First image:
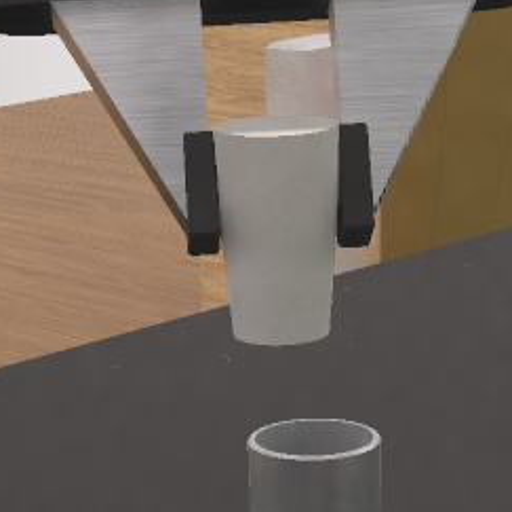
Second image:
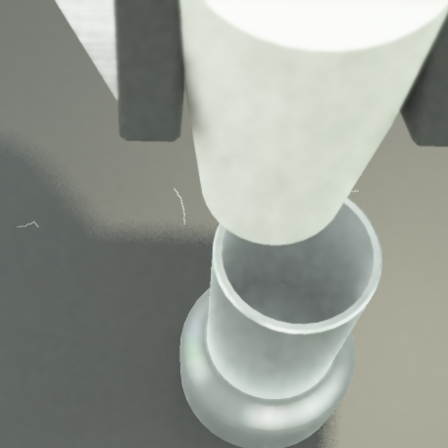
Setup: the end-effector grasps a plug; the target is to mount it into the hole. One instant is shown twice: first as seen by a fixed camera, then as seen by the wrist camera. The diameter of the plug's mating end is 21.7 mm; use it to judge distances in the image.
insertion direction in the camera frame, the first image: [0.06, 0.95, 0.30]
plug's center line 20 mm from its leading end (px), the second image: (292, 82)
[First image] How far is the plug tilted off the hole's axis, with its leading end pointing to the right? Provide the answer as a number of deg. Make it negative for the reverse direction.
0
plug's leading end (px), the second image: (272, 180)
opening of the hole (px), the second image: (297, 252)
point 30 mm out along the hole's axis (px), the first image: (310, 284)
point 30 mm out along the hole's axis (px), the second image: (331, 144)
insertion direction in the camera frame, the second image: [0.03, 0.37, 0.93]
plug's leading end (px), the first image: (281, 332)
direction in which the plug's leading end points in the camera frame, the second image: [0.03, 0.37, 0.93]
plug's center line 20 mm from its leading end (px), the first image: (278, 228)
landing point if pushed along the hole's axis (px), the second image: (258, 249)
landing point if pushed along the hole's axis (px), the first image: (283, 438)
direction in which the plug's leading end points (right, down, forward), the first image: [0.06, 0.95, 0.30]
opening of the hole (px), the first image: (314, 437)
